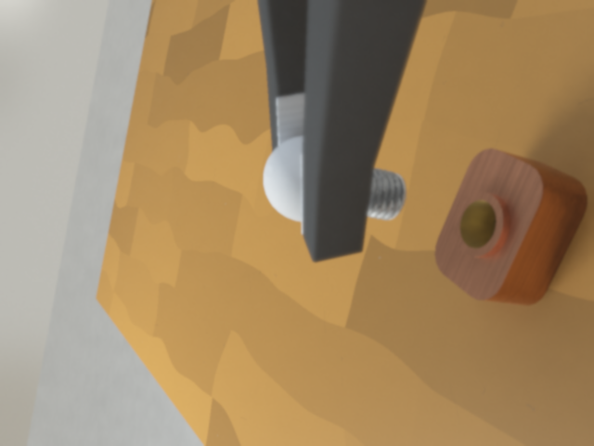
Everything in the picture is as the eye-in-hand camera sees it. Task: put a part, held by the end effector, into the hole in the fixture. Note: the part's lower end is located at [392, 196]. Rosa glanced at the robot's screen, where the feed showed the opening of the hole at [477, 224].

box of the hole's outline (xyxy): [460, 200, 496, 248]
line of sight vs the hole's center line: 45°
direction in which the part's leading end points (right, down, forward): [0.86, 0.14, 0.50]
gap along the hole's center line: 36 mm
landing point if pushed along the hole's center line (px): [482, 215]
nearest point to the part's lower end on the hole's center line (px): [387, 206]

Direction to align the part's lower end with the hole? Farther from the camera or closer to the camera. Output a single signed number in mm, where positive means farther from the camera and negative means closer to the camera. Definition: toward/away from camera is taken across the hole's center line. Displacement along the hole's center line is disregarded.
1

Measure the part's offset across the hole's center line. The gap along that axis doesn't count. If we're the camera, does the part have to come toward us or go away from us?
away from us
